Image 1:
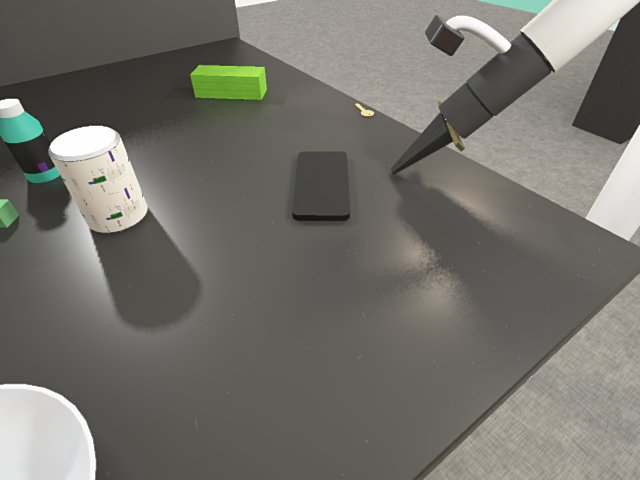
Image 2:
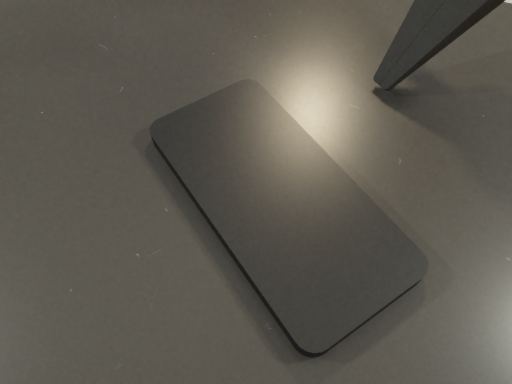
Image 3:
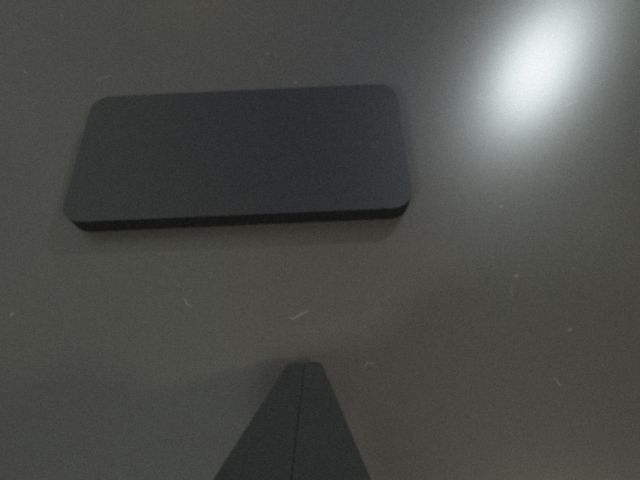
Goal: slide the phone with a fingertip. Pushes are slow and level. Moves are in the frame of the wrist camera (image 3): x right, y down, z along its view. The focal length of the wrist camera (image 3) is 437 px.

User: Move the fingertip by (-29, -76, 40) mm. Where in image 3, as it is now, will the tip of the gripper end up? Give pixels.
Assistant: (245, 179)

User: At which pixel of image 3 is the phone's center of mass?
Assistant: (241, 153)

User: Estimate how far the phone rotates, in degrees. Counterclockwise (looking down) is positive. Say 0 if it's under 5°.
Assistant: 0
